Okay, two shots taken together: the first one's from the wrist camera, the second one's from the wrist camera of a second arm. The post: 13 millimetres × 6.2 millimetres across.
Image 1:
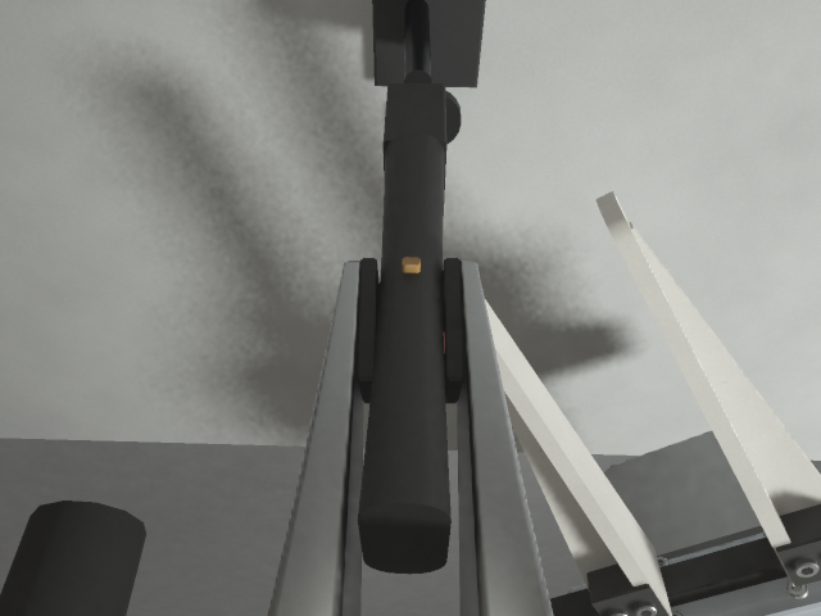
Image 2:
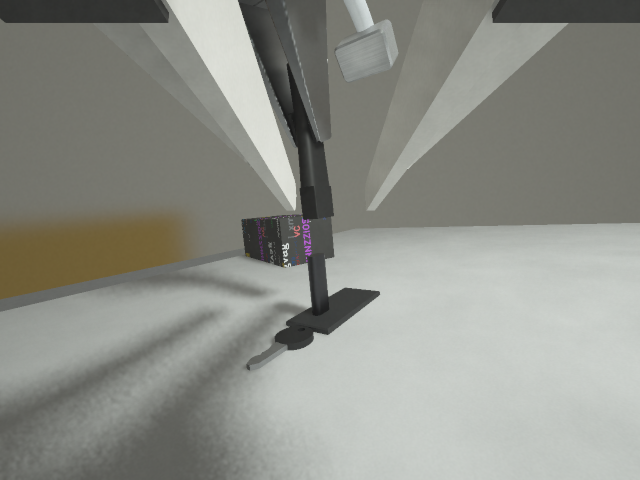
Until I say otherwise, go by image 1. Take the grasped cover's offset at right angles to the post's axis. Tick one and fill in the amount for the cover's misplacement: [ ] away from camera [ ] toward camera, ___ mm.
Toward camera, 7.0 mm
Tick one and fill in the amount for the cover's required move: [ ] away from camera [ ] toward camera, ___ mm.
Away from camera, 7.0 mm
